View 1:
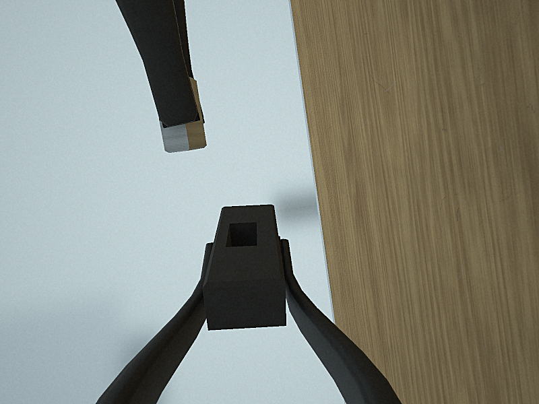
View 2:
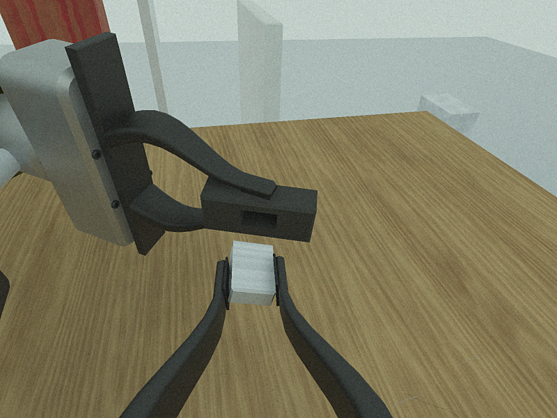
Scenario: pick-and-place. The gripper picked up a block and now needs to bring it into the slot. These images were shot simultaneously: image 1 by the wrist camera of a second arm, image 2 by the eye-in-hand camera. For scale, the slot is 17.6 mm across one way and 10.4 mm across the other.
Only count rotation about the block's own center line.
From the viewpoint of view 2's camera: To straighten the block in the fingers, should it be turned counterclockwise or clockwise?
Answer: Counterclockwise
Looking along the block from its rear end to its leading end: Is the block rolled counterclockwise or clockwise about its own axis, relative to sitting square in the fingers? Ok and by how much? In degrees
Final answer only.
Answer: Clockwise, 15.7°
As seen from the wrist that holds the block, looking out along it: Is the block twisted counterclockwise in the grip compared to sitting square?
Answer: No
